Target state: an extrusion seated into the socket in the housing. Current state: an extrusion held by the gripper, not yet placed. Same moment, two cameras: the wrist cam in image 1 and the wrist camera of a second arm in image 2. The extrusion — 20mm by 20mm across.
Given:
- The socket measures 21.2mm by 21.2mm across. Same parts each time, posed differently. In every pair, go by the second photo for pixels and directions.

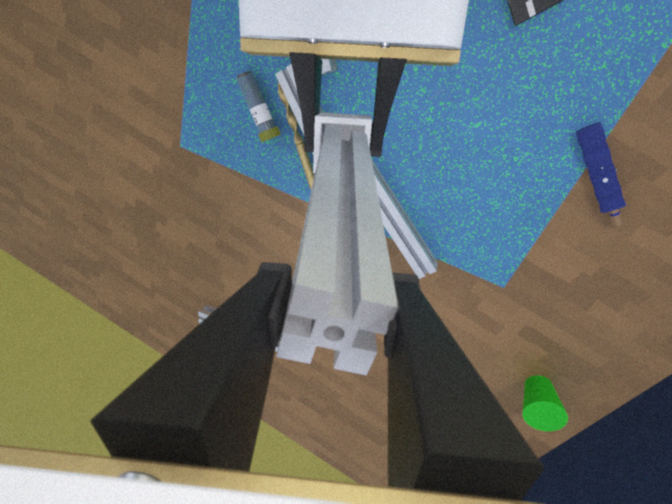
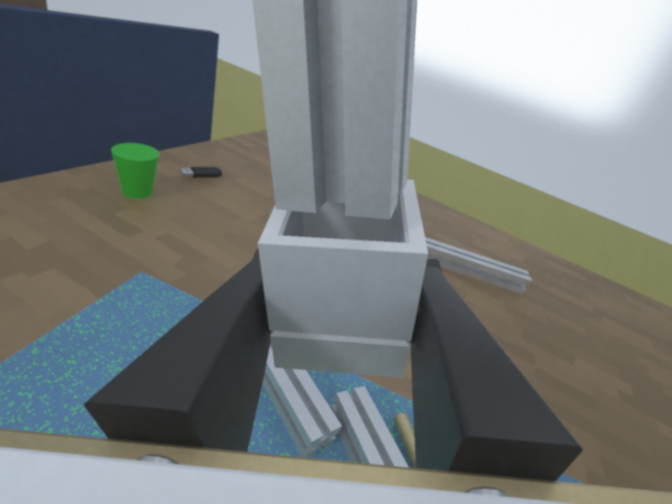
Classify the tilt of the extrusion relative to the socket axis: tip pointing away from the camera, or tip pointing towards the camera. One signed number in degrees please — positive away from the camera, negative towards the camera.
-8

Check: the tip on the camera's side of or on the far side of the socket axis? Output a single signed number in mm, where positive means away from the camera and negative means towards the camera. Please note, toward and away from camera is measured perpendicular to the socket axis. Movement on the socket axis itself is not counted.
0.1

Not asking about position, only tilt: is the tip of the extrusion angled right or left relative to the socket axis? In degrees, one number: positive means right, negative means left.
3

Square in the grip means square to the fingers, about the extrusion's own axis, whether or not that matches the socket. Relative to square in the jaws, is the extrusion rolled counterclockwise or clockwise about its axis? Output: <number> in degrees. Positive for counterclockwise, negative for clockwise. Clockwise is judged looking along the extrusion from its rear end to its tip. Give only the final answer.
-13
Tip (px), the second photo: (346, 194)
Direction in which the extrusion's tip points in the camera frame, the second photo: [0.03, 0.89, 0.46]

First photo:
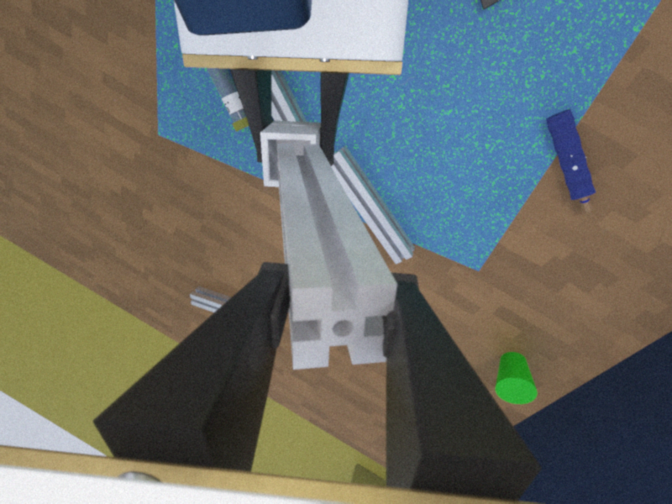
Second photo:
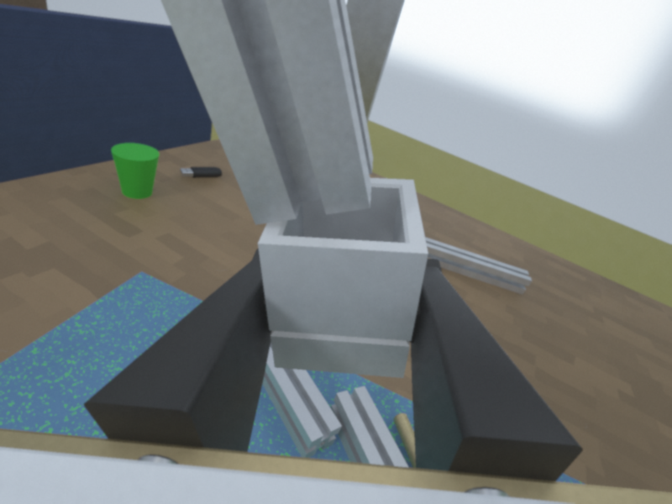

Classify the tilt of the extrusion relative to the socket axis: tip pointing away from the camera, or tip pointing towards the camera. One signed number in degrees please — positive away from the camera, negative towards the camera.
1

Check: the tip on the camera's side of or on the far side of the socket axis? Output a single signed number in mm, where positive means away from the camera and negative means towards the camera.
0.4

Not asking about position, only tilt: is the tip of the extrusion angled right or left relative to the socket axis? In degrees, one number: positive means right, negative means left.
14

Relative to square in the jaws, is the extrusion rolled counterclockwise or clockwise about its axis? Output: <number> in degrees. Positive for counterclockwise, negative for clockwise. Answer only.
0
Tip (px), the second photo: (319, 188)
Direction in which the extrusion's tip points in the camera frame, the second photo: [0.22, 0.78, 0.58]

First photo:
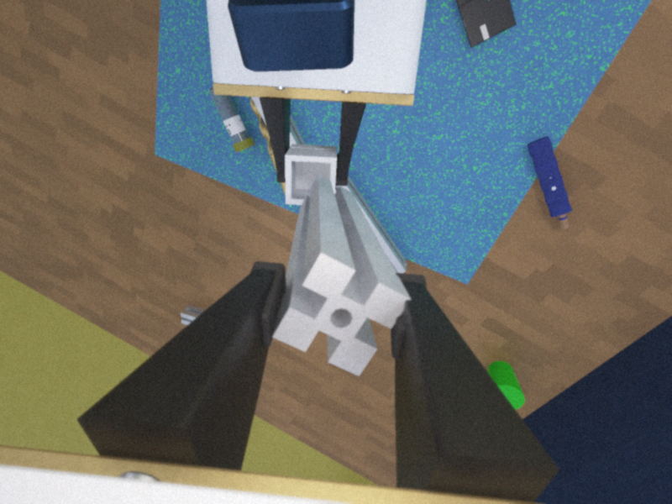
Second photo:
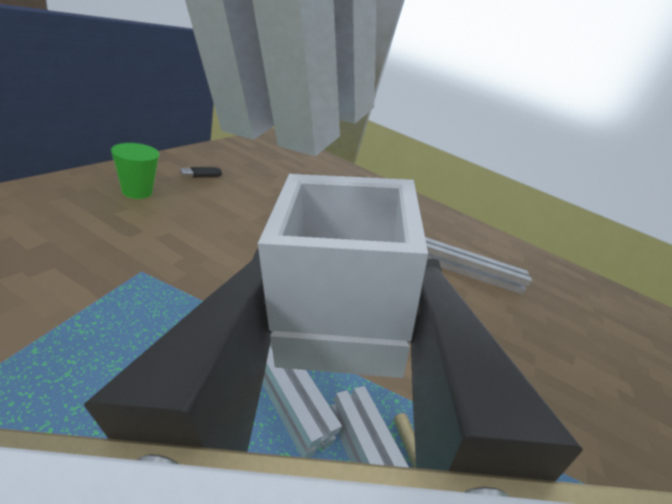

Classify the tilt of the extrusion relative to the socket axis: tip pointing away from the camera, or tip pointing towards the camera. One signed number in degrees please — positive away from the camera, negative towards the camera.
8

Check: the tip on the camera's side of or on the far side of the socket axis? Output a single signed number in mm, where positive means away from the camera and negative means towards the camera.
6.2

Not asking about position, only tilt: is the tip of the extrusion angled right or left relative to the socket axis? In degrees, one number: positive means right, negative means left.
4

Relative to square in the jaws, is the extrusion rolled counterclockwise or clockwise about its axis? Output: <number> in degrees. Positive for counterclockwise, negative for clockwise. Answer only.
-26
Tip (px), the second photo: (300, 118)
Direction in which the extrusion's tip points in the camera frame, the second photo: [0.05, 0.72, 0.69]

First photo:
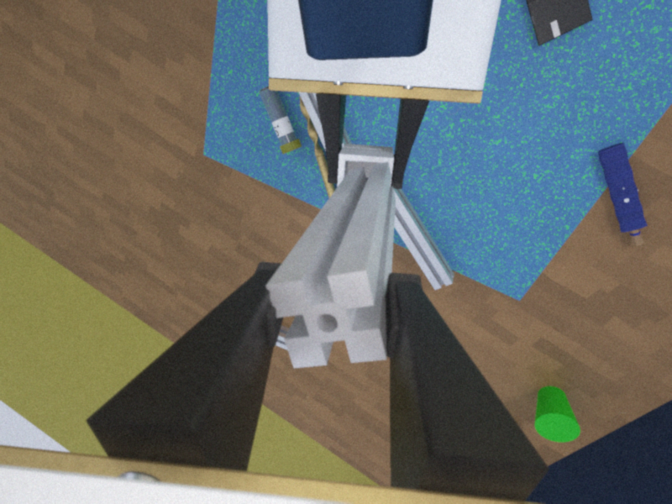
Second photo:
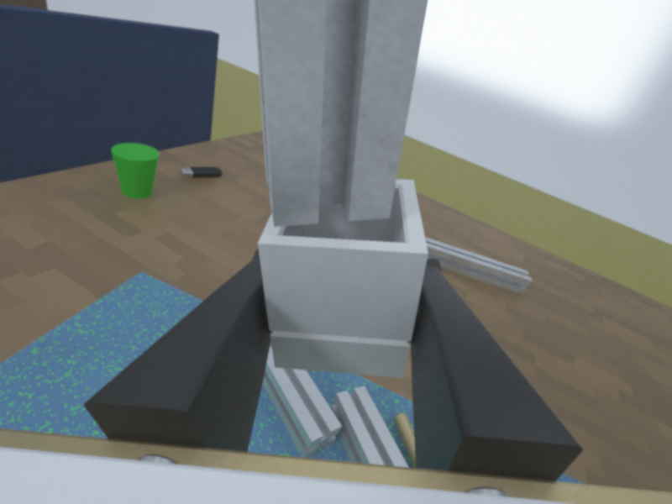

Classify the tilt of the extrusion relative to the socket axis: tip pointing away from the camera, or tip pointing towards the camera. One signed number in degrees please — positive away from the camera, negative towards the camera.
3

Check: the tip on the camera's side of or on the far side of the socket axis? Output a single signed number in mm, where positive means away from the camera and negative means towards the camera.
0.4

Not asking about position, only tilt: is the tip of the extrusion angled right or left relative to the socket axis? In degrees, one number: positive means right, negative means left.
-3

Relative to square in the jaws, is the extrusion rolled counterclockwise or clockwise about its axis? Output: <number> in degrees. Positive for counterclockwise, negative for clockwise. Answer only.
17
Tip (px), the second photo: (322, 192)
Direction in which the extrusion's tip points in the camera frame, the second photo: [-0.06, 0.78, 0.63]

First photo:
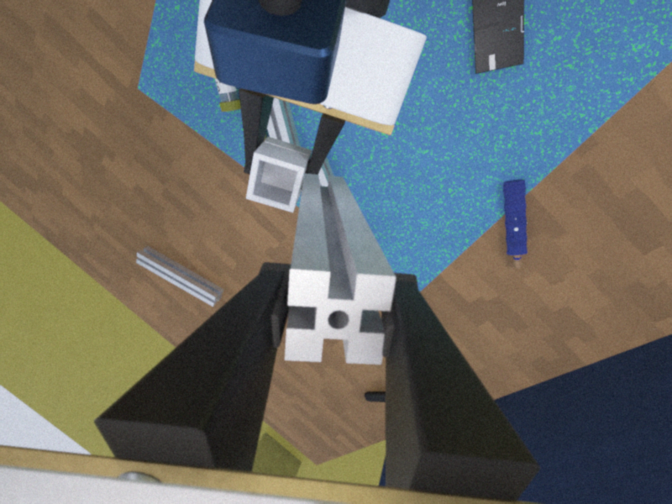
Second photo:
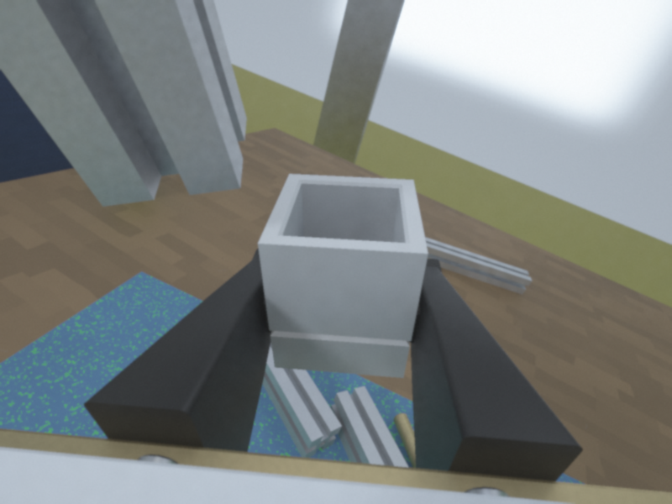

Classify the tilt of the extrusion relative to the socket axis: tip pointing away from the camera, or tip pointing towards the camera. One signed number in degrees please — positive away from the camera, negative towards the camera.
12

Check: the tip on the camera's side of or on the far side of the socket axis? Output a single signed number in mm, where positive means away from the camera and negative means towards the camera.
-0.1

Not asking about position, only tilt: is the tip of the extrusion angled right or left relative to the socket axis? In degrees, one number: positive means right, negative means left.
7

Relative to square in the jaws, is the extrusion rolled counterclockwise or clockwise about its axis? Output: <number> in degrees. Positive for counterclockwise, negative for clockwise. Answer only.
-2
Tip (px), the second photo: (182, 157)
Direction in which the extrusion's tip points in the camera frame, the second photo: [0.07, 0.65, 0.76]
